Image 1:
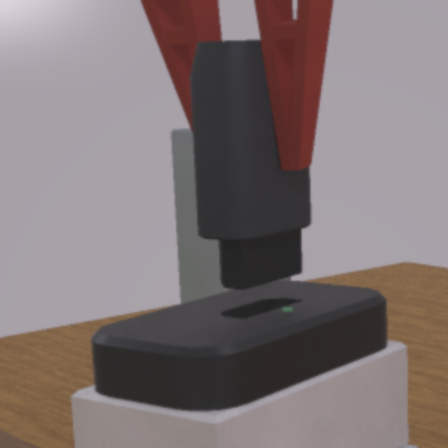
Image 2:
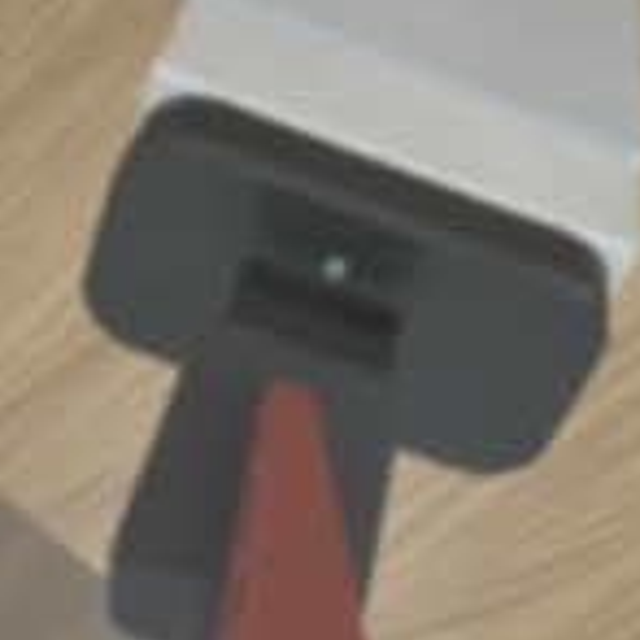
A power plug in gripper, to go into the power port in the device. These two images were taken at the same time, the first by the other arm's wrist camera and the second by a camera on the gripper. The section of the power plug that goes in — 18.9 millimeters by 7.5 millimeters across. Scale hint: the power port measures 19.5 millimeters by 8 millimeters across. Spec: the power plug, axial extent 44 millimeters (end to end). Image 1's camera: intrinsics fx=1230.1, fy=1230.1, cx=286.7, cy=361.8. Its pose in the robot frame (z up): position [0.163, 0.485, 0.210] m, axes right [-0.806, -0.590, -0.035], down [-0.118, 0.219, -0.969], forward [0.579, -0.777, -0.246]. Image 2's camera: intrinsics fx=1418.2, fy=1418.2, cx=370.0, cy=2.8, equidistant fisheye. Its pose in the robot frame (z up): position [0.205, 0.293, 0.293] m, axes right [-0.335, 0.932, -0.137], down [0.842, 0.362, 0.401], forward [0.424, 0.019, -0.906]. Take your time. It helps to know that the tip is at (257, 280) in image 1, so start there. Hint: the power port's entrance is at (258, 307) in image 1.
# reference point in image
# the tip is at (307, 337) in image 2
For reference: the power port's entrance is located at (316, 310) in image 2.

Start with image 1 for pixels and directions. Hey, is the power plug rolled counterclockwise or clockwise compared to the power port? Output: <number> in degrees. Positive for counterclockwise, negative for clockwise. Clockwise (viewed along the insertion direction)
0
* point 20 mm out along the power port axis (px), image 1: (254, 203)
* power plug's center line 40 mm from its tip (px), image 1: (249, 64)
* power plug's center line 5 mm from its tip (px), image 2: (299, 364)
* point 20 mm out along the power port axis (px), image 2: (283, 422)
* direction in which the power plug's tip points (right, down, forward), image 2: [0.14, -0.40, 0.91]
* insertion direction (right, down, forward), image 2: [0.14, -0.40, 0.91]
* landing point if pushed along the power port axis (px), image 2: (315, 310)
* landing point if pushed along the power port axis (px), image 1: (259, 307)
